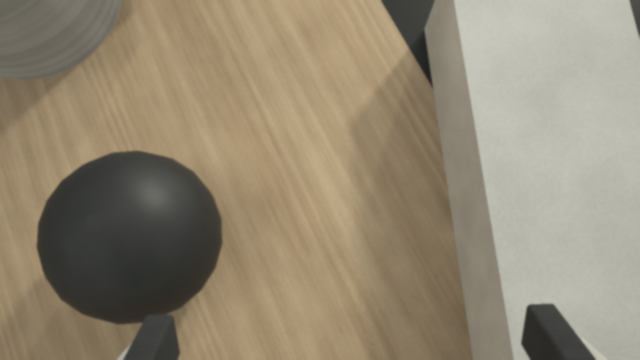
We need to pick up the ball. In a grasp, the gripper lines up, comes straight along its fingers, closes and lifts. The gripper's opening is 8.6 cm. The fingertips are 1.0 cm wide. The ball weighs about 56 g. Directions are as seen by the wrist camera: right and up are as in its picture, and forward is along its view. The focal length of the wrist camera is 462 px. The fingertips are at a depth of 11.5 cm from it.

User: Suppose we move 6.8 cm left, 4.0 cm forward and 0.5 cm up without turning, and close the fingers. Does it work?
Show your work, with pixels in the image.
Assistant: Open fingertips: [10, 279] and [265, 272]
Their height above the table: 2.4 cm
Way in: clear.
The fingers overlap it by 2.3 cm from their tips.
Width at the pads: 5.2 cm
Once gripped, the pads press on it about 20° from head-on.
Weight: about 56 g
Center of mass: [135, 235]
The pads can hold that.
Answer: Yes

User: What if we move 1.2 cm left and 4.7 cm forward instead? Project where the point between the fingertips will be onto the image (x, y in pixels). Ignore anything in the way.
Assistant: [306, 286]

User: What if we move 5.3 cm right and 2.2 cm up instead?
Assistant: [562, 240]

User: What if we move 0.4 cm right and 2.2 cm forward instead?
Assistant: [357, 305]

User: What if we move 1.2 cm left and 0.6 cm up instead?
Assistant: [301, 305]

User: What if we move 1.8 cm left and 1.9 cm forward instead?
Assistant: [282, 308]

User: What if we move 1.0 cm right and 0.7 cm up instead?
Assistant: [388, 302]

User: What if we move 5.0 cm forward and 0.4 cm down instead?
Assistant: [340, 295]
